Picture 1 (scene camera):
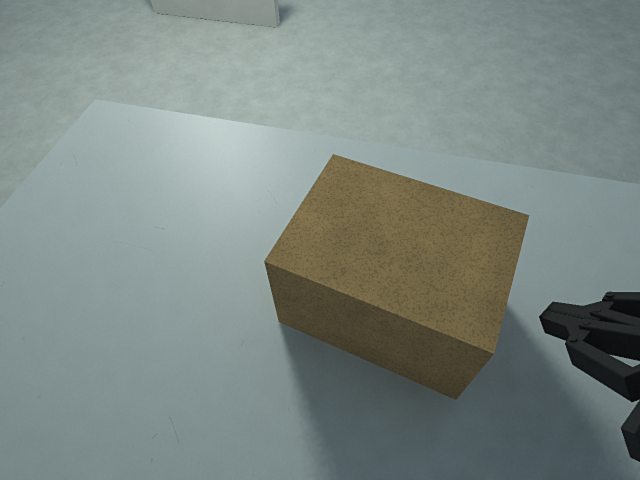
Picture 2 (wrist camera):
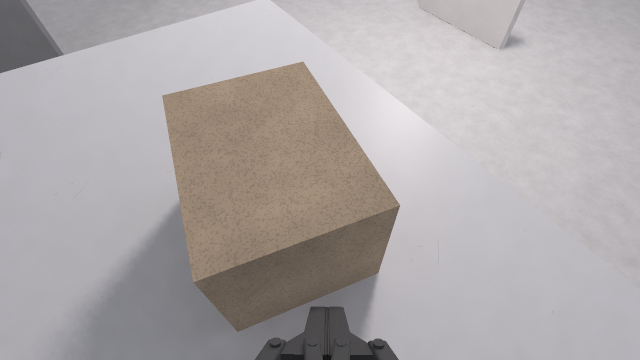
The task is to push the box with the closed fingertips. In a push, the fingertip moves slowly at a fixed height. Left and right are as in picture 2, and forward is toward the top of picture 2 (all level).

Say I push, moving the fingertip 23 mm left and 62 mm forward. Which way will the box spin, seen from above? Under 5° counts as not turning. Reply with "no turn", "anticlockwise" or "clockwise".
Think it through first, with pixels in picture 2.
The push goes from (327, 319) to (287, 213).
In picture 2, it goes mostly up.
The center of mass is at (272, 186). Projected to the push's height, it's at (269, 169).
The push's line passes through the center of mass.
Pushing up, through the center of mass, slides it with almost no turn.
Answer: no turn
